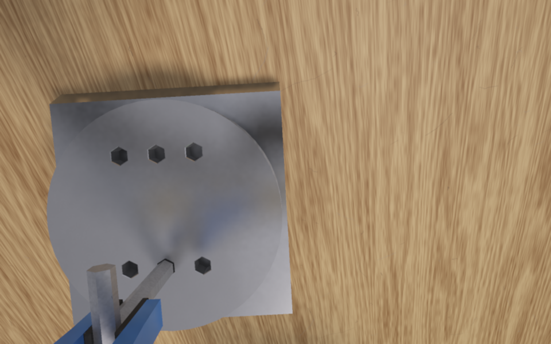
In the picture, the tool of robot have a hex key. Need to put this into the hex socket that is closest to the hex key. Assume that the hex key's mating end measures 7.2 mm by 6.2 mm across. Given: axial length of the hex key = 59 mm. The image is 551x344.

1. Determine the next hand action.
It's lined up and straight, so push it straight in.
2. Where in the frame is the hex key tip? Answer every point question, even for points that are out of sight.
(165, 268)
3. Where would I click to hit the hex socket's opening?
(166, 267)
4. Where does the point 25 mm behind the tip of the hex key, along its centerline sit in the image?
(145, 292)
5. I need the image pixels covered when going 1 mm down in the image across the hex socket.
2.4
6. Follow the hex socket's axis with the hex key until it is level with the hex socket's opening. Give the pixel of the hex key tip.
(166, 267)
